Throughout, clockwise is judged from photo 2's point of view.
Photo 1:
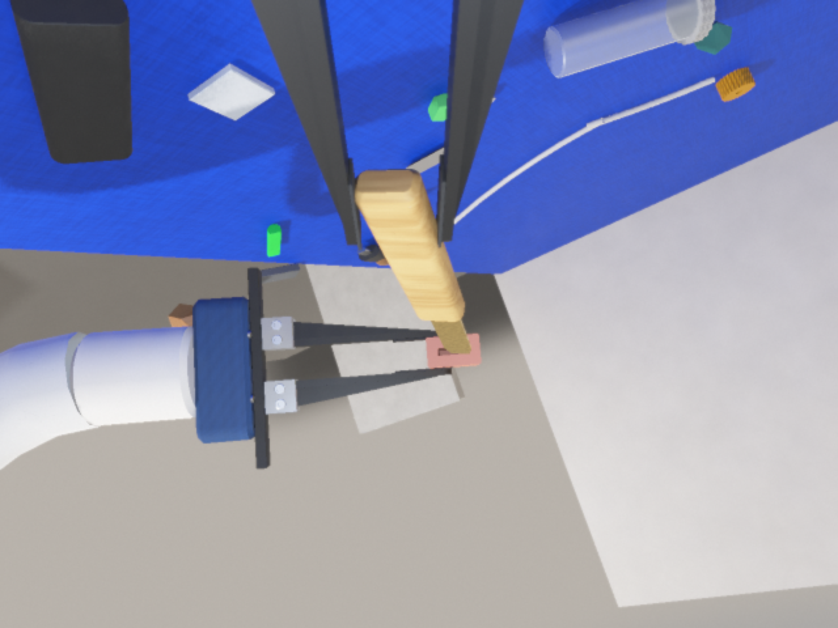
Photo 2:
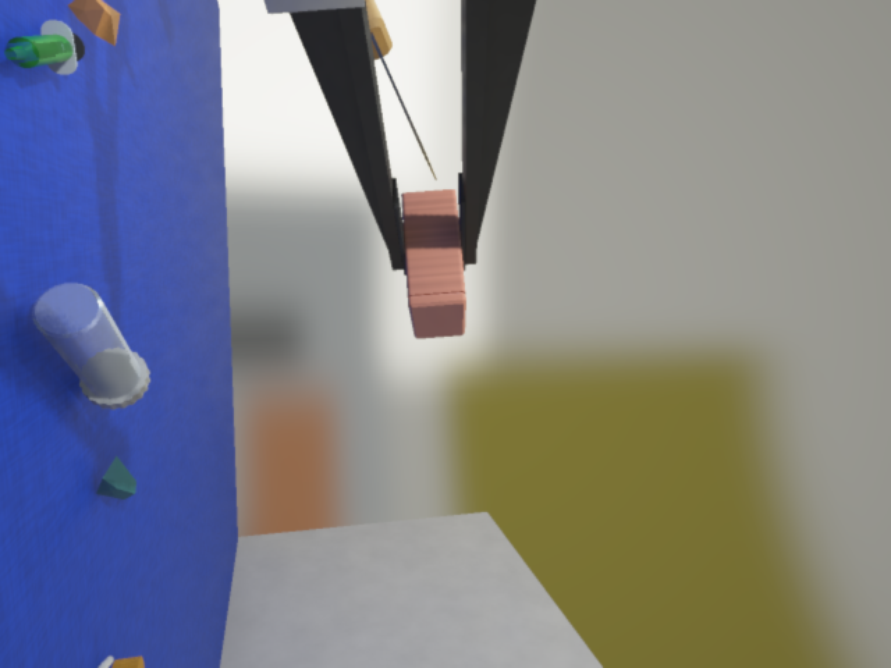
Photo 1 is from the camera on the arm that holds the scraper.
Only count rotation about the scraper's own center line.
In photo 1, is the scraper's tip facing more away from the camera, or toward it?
Away
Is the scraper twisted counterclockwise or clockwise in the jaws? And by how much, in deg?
Counterclockwise, 11.4°
